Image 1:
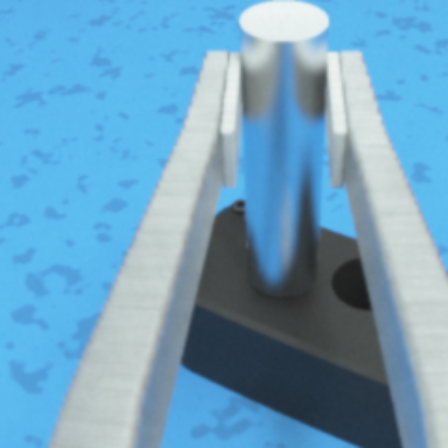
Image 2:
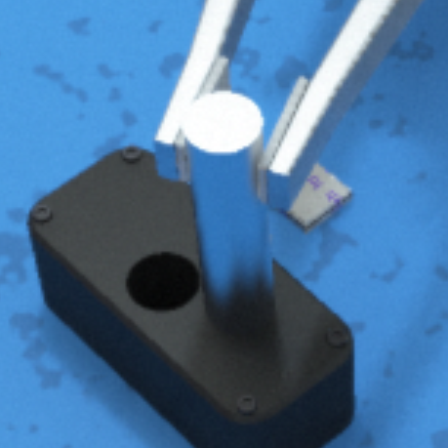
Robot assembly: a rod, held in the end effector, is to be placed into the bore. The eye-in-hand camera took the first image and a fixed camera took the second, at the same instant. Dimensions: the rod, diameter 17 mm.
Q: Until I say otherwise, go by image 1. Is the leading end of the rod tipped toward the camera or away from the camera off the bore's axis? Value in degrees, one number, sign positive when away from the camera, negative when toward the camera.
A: 0
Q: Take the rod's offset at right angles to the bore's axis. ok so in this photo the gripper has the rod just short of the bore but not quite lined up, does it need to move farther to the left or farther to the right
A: farther to the right
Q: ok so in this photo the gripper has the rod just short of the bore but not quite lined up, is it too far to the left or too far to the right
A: too far to the left
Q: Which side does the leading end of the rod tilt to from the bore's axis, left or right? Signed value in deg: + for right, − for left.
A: 0
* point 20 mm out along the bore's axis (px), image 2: (156, 231)
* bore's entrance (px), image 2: (163, 281)
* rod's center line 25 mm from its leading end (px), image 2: (233, 241)
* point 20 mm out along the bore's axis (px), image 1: (375, 222)
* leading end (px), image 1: (283, 271)
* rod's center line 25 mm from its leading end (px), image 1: (283, 191)
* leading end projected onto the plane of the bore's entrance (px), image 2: (240, 310)
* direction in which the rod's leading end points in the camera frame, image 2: [-0.03, 0.55, 0.83]
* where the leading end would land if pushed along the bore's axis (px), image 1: (282, 277)
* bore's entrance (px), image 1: (368, 283)
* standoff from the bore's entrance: 2.2 mm
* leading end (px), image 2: (239, 305)
